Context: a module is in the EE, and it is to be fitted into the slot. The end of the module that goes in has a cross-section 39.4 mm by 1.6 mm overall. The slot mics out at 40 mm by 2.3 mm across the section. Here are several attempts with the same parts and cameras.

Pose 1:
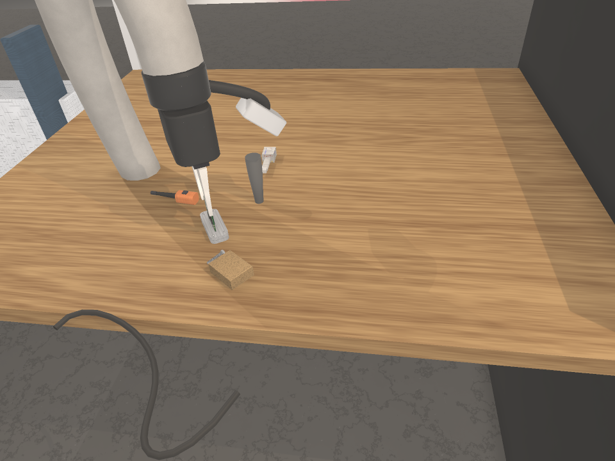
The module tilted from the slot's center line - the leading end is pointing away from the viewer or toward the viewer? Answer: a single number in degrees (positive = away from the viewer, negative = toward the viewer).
0
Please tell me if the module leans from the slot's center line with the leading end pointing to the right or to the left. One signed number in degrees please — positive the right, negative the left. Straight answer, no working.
0
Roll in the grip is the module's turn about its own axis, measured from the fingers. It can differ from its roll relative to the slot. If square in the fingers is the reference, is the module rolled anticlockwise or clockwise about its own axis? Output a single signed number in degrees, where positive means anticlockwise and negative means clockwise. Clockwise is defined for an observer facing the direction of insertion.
0
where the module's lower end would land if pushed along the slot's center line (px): (212, 223)
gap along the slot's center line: 0.2 mm

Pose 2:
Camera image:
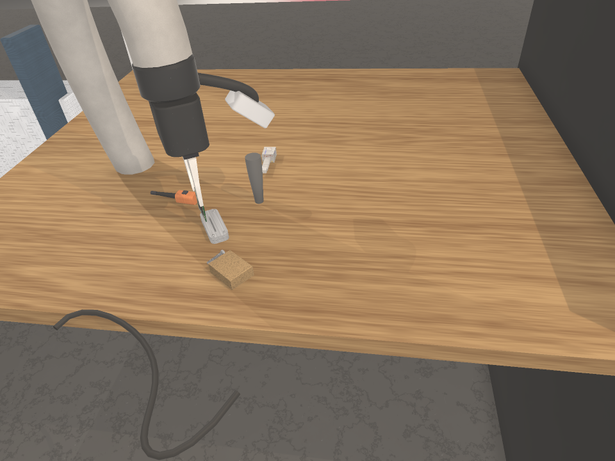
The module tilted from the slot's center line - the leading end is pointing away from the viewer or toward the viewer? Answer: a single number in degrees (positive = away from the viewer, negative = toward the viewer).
0
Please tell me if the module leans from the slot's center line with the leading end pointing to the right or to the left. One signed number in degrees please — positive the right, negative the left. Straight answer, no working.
-1
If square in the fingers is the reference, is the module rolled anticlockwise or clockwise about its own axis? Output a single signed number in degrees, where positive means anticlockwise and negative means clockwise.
2
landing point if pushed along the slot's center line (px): (202, 215)
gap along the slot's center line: 2.1 mm
